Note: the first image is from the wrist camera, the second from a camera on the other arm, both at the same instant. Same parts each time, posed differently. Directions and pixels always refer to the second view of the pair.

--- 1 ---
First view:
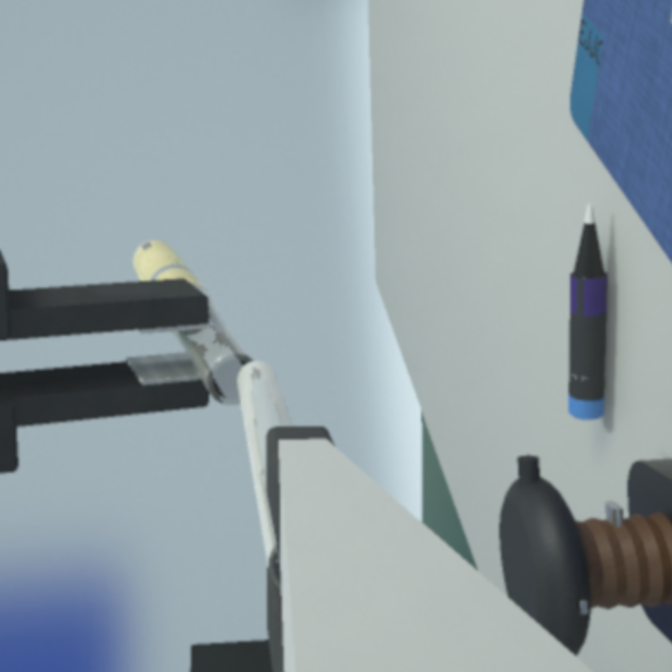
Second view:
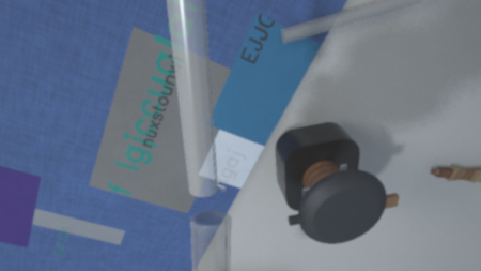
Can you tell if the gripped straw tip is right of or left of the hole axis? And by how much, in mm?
2 mm left
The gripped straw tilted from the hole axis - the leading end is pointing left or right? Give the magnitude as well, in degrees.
4° right
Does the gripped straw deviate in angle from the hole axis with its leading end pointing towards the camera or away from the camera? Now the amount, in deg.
10° away
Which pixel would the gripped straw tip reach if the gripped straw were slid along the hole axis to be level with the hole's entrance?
(204, 212)
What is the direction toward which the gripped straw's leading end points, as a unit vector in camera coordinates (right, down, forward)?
[0.06, 0.82, 0.56]

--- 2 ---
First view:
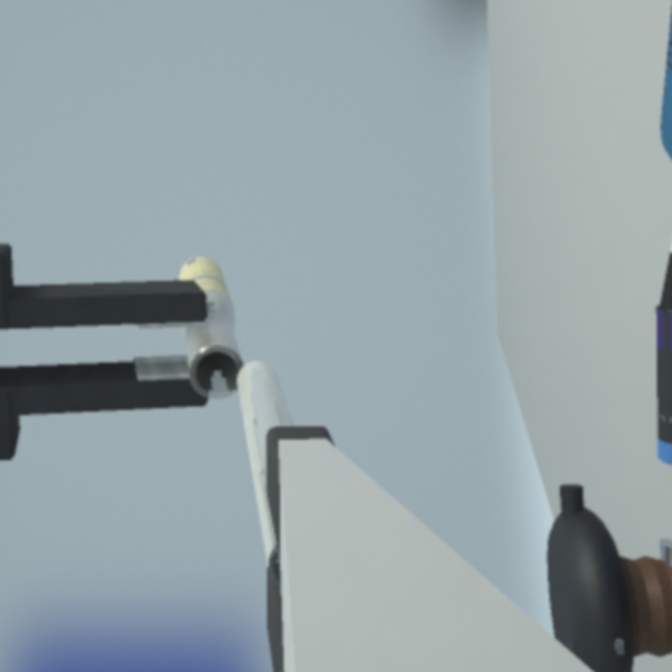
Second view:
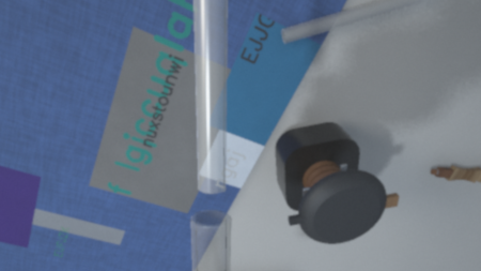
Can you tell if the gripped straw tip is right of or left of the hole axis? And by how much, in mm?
0 mm
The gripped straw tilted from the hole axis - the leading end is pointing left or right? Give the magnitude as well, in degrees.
0°
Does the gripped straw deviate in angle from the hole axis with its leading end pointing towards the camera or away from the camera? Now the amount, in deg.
1° away
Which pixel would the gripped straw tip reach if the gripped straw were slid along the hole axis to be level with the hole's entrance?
(212, 206)
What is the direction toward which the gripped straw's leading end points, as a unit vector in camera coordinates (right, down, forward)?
[0.00, 0.90, 0.43]

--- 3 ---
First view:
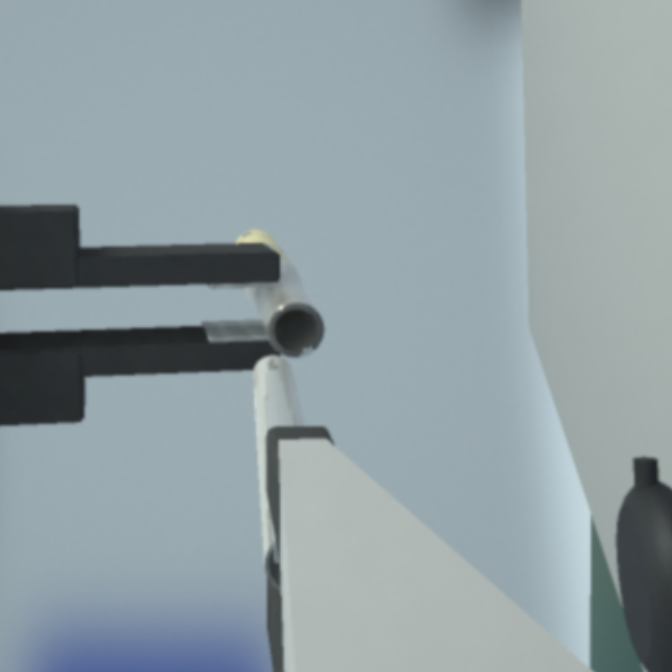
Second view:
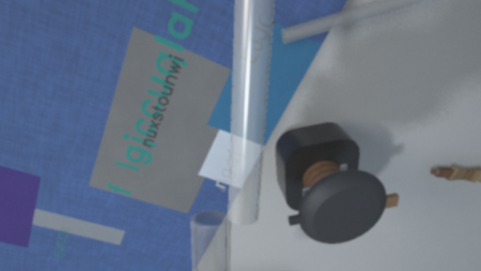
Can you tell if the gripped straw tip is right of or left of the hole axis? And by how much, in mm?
10 mm right
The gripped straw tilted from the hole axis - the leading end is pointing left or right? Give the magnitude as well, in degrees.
1° left
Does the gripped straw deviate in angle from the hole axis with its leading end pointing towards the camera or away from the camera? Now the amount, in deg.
2° away
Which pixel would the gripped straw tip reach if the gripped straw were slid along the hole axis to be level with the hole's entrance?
(242, 225)
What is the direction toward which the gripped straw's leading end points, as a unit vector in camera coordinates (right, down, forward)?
[-0.01, 0.89, 0.46]
